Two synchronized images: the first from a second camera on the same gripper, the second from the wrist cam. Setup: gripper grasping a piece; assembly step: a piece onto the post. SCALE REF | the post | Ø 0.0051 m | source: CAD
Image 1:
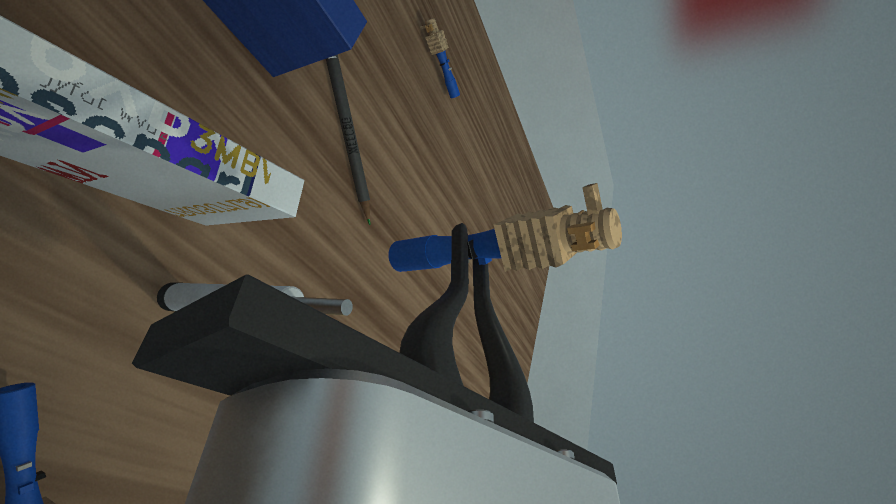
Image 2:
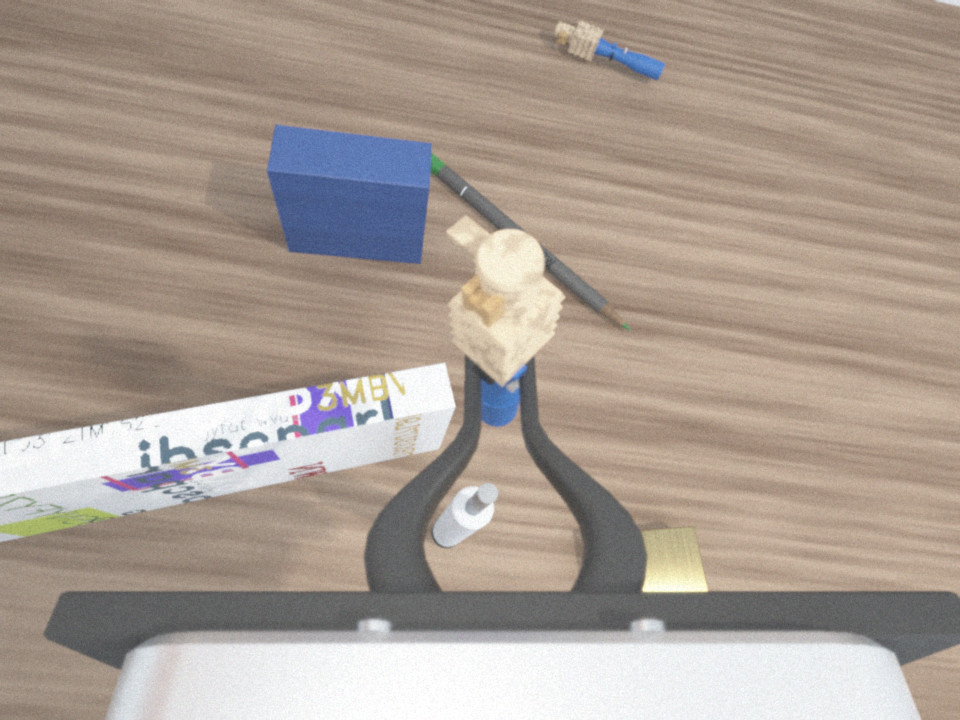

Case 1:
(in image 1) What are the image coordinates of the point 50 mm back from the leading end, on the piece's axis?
(544, 237)
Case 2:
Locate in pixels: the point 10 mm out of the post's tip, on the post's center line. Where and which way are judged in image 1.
(371, 308)
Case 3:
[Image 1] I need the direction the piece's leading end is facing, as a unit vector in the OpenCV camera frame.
[-0.79, 0.11, 0.60]
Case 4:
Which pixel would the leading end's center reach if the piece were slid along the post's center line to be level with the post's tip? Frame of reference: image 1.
(366, 257)
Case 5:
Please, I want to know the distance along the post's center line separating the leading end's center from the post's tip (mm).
13.7 mm
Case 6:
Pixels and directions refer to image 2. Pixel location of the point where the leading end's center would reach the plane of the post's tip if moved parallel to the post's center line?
(487, 422)
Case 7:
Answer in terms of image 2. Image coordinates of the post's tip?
(488, 493)
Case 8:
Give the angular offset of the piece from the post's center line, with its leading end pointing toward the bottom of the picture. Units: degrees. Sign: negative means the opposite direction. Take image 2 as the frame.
0
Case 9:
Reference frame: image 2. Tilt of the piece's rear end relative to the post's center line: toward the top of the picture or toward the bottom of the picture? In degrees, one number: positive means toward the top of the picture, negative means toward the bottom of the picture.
0
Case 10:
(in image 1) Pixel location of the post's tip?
(346, 307)
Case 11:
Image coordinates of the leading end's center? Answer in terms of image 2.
(496, 407)
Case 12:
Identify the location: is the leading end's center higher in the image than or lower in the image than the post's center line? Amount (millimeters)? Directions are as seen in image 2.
Higher, 18.1 mm
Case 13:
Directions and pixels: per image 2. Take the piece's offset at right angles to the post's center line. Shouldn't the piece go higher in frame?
No
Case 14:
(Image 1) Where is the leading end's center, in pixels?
(399, 256)
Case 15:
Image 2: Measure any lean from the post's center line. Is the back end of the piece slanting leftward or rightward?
It slants leftward.
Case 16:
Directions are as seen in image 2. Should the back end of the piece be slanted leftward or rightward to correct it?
It should be slanted rightward.
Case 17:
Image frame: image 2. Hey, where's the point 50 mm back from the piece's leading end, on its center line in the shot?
(505, 313)
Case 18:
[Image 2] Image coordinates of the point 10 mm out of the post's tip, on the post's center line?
(495, 486)
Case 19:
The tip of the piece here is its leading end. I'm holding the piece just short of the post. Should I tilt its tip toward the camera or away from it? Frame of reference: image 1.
Toward the camera.
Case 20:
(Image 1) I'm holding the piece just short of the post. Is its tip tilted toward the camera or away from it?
Away from the camera.
